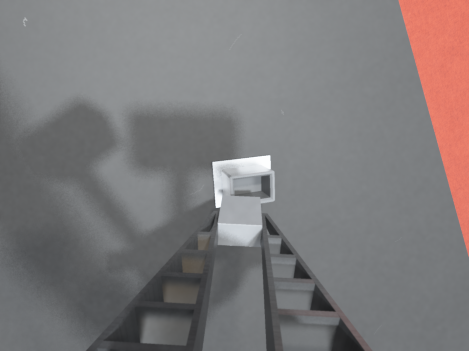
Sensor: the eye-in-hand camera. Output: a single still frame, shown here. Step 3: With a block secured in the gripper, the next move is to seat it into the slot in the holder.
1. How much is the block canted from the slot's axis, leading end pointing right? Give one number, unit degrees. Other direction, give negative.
19
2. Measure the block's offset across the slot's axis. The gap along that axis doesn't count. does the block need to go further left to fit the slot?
no
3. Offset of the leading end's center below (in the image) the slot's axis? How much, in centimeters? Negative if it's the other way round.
0.8
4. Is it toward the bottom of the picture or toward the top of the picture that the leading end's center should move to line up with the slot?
up
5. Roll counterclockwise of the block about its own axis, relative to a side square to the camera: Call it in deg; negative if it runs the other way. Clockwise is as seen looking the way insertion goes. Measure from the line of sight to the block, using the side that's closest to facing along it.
0
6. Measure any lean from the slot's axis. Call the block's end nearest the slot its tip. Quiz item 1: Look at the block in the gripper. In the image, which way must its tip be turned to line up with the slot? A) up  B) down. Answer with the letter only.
B
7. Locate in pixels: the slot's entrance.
(253, 189)
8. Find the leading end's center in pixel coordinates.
(240, 205)
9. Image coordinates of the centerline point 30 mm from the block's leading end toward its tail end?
(239, 232)
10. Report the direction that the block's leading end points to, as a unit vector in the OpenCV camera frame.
[0.04, -0.42, 0.91]
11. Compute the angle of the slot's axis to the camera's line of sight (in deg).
26 deg
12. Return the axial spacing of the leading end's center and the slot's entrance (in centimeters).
0.7 cm
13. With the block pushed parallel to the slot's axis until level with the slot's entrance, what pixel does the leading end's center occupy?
(237, 202)
